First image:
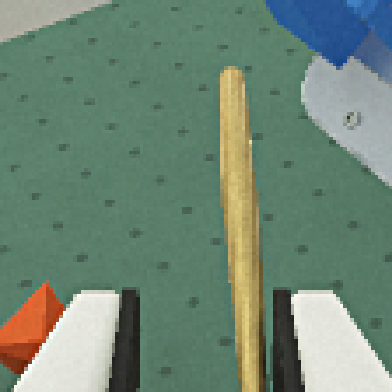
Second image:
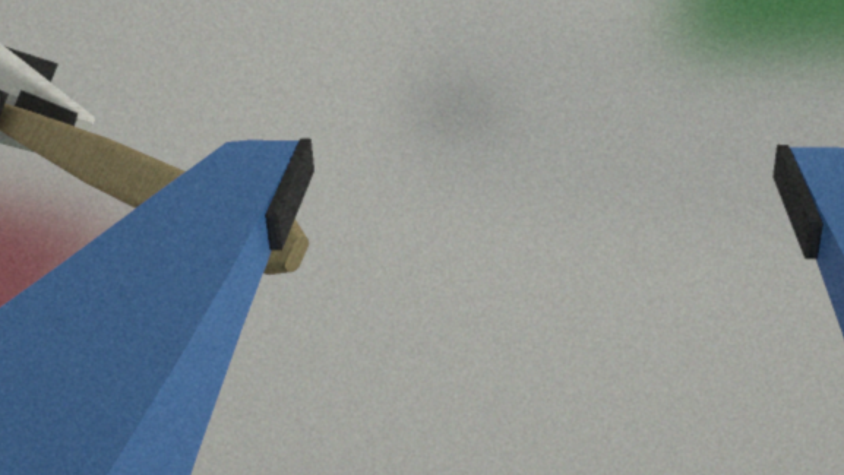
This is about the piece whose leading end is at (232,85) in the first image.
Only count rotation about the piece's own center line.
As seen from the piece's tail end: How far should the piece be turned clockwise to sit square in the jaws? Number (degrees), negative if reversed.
+7

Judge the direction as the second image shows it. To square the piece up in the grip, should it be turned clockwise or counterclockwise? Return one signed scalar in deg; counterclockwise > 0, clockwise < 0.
+7

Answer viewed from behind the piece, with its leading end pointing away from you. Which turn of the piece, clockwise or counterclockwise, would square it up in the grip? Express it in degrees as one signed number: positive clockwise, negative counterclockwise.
+7
